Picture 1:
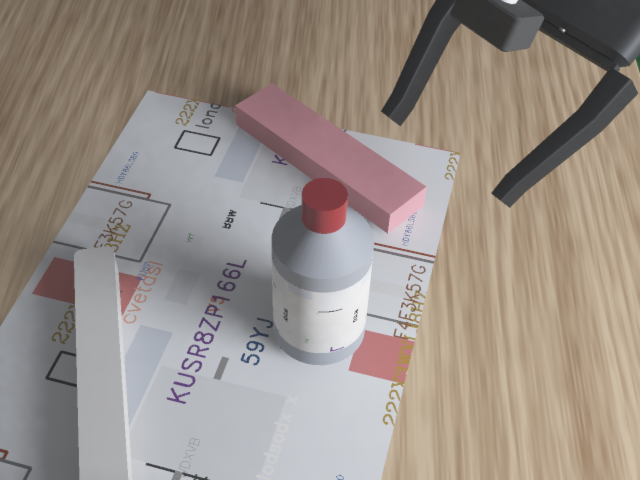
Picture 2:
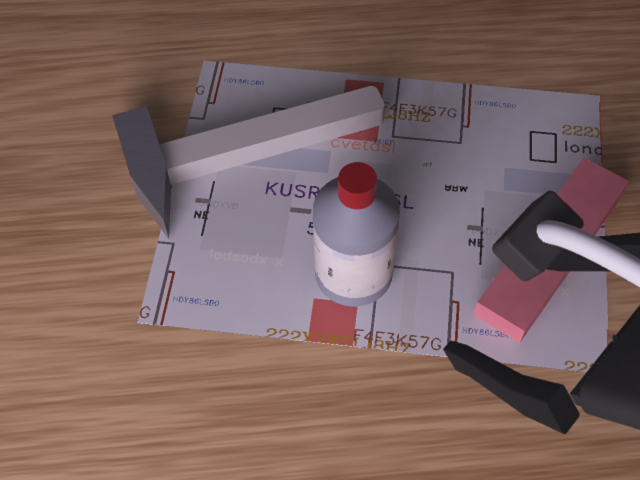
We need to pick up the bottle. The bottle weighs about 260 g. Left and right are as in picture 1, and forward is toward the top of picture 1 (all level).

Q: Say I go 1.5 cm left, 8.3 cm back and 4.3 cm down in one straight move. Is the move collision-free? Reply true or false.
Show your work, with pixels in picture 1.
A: Path of the gripper's tip: [443, 158] to [424, 284]
Height above the table: 8.2 cm to 3.9 cm
Nothing is in the way.
Answer: true
